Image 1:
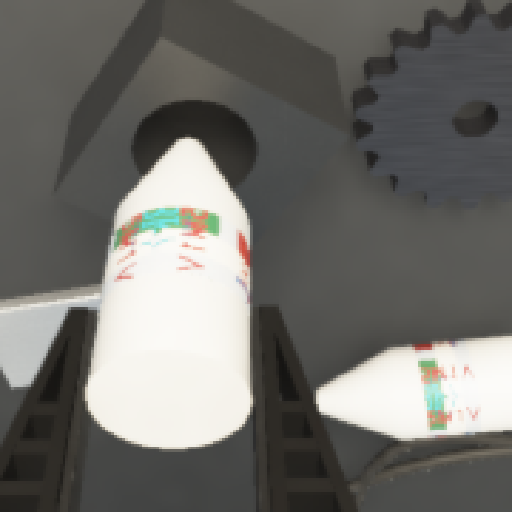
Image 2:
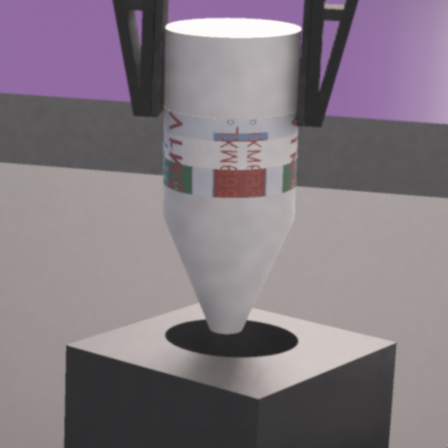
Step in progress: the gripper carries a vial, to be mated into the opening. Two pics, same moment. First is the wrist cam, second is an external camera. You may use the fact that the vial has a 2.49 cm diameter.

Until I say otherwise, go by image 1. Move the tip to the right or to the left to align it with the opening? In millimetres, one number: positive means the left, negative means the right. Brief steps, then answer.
Tip at (188, 150), opening at (194, 151)
Gap along the axis ≈ 1.3 mm
Pushed straight in, it lands at (188, 146)
Its miss has a component of 6.4 px to the left
Scale that way ≈ 4.89 px/mm
Offset = 6.4 / 4.89 = 1.3 mm
So: -1.3
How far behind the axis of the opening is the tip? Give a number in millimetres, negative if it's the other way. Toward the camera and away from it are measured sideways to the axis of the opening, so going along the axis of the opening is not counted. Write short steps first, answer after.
Image 1: tip at (188, 150), opening at (194, 151)
Image 2: tip at (226, 328), opening at (231, 337)
Let g be the gap along the axis, d the offset away from image 1's camera, and s the offset to the right in image 1
s ≈ -1.3 mm
In image 1 it looks -0.1 mm out along the axis: 0.62 g + 0.78 d = -0.1
In image 2 it looks 1.6 mm out along the axis: 0.96 g - 0.29 d - 0.03 s = 1.6
Solving: g = 1.3 mm, d = -1.1 mm
So: -1.1
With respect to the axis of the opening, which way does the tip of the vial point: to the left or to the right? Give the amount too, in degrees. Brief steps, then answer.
Tip at (188, 150)
50 mm back along its center line: (172, 356)
If it were straight, that would be at (178, 349)
The difference has a component of 5.9 px to the left
At about 6.37 px/mm, that's 5.9 / 6.37 = 0.9 mm
Its tail end leans asin(0.9 / 50) = 1° that way, so its tip points to the right
So: Right, 1°
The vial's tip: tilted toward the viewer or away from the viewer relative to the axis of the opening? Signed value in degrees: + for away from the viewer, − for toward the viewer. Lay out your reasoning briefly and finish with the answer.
If it were straight, the vial would be seen about 38° from end-on
It's seen about 41° from end-on
Its tail end leans 41 - 38 = 3° away from the viewer, so its tip points toward the viewer
So: -3
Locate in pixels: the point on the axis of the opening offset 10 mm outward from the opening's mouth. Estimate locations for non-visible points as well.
(193, 182)
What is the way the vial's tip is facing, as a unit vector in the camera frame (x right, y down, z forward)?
[0.01, -0.59, 0.81]
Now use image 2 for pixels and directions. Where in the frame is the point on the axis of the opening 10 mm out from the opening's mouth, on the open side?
(234, 287)
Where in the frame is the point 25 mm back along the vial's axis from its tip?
(228, 203)
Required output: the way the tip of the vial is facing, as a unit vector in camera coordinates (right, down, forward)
[-0.01, 0.96, 0.29]
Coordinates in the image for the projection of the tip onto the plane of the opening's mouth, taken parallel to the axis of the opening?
(225, 335)
